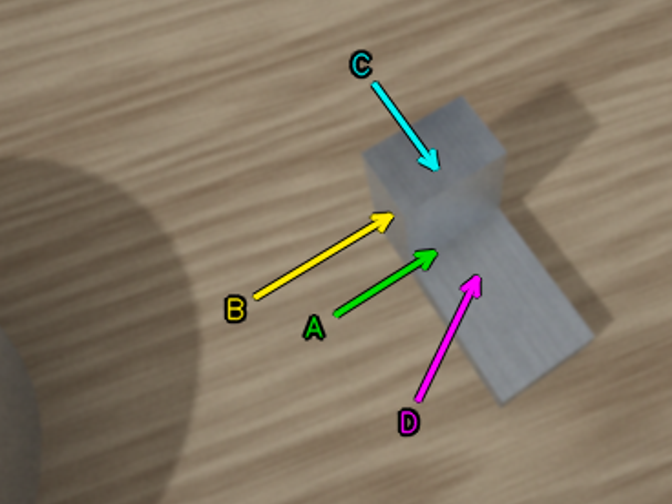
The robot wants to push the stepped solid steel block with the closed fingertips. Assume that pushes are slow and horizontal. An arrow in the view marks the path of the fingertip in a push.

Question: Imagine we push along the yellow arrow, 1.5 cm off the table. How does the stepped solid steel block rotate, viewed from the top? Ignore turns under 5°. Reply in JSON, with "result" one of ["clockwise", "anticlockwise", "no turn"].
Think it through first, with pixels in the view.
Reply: The push goes from (256, 296) to (389, 216).
In the view, it goes mostly right.
The center of mass is at (457, 230). Projected to the push's height, it's at (457, 236).
The push's line passes above the center of mass.
Pushing right, above the center of mass, turns it clockwise.
Answer: {"result": "clockwise"}
